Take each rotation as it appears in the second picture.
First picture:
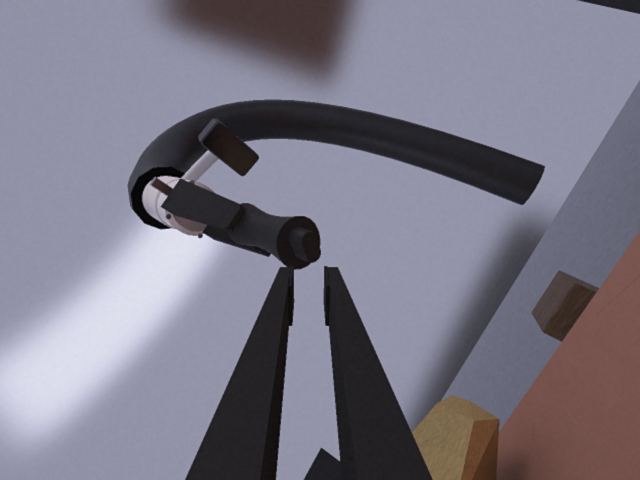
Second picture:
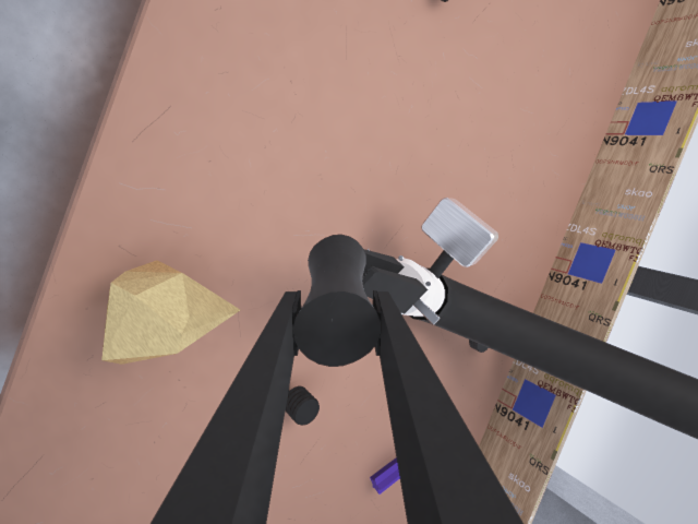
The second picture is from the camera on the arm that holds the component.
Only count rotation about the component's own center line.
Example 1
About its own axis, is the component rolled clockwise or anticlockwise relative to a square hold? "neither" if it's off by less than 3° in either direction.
anticlockwise
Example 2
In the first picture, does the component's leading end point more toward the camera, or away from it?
toward
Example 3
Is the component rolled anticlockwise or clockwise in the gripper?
anticlockwise
